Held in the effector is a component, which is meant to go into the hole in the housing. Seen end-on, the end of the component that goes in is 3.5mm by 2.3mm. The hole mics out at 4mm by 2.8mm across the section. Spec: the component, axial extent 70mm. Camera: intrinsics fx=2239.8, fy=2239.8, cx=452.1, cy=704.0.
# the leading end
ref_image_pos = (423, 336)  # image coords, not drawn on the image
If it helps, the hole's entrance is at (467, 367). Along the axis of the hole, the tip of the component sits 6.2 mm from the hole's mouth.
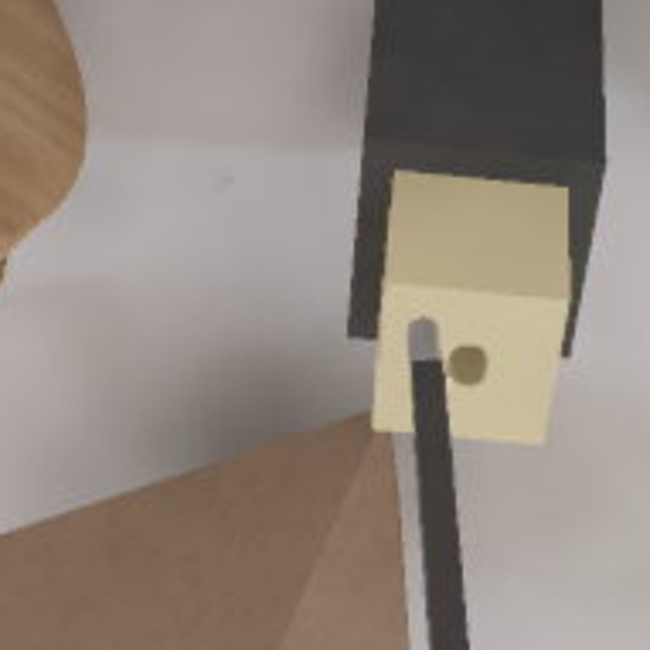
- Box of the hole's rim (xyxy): [448, 346, 487, 387]
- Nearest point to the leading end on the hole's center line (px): (465, 425)

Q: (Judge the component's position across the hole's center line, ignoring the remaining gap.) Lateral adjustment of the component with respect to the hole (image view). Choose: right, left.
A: Right

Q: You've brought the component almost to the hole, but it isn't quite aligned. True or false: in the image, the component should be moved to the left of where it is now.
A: False
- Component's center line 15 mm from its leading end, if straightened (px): (415, 490)
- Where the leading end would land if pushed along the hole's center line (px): (426, 278)
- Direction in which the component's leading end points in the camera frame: [-0.06, -0.72, 0.69]

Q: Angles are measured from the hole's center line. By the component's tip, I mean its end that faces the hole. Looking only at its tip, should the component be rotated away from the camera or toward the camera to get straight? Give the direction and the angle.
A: Toward the camera, 4°

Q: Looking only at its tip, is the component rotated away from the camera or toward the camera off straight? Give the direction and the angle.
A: Away from the camera, 4°
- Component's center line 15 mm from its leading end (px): (434, 478)

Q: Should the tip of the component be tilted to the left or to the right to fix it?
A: The tip should be tilted to the right.

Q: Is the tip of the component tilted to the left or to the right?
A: The tip is tilted to the left.

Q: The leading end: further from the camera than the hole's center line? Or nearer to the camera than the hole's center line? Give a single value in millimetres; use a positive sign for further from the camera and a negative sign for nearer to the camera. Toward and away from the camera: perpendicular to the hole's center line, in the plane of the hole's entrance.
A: -8.2

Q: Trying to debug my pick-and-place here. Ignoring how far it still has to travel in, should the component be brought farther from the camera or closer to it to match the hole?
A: Farther

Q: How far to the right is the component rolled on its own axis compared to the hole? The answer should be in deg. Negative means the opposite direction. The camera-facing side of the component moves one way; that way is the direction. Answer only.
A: -6
